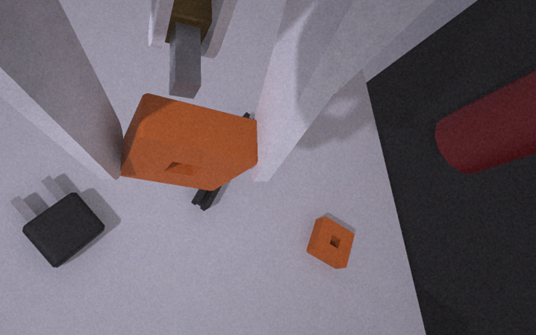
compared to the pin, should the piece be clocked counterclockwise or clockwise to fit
counterclockwise
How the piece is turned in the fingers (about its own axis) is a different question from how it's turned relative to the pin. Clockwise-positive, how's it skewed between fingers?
+22°
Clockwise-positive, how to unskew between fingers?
-22°
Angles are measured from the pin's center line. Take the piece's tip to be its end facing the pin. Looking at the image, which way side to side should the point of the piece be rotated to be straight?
Left
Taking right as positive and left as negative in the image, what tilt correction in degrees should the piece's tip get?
-4°
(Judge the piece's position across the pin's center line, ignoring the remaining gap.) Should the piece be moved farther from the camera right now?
Yes
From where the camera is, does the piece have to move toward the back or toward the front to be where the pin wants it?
back
